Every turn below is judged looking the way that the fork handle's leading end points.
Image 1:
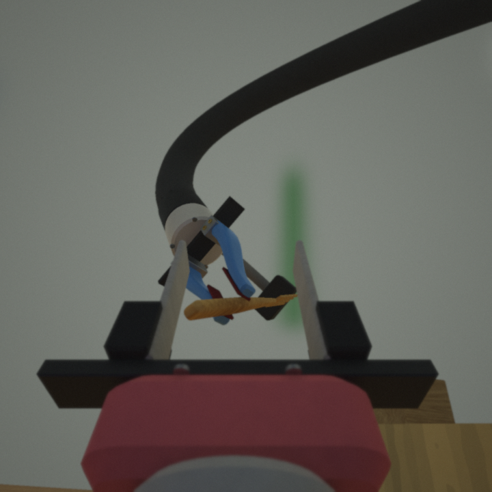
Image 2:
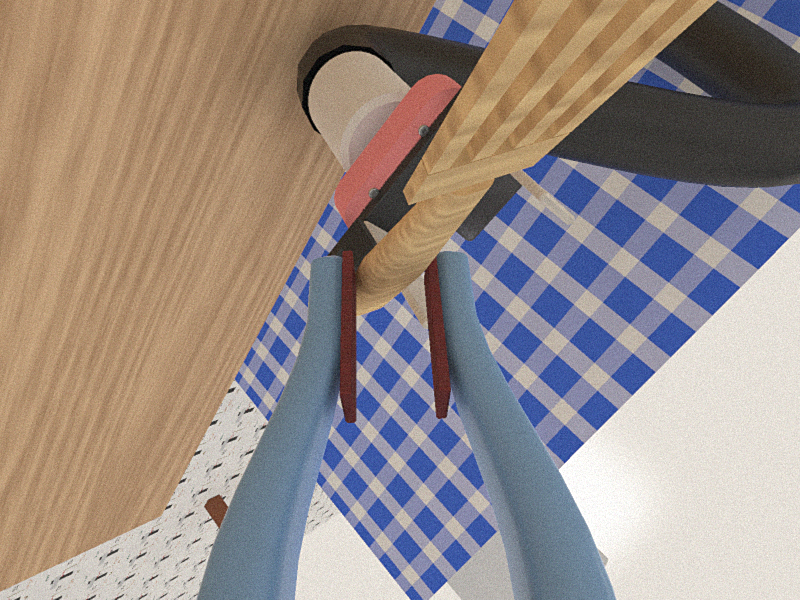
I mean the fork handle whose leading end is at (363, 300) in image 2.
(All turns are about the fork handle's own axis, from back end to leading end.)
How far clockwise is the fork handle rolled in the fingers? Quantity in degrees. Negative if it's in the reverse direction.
-18
